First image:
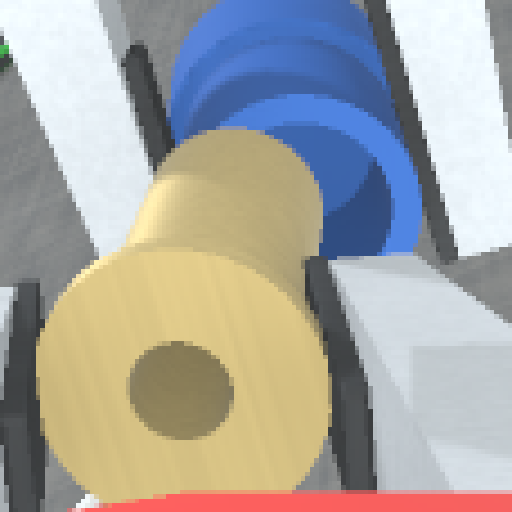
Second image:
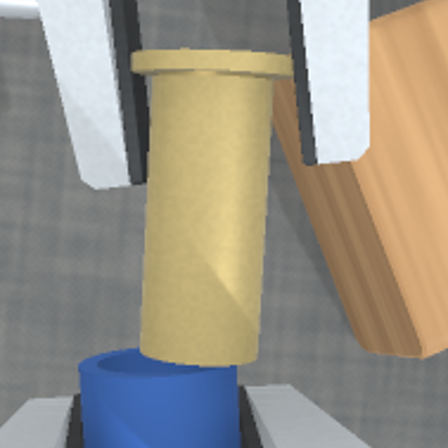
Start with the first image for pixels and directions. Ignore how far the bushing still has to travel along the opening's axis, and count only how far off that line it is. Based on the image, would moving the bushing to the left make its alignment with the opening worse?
Yes

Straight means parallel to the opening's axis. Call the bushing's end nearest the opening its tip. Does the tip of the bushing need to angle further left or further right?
Further left
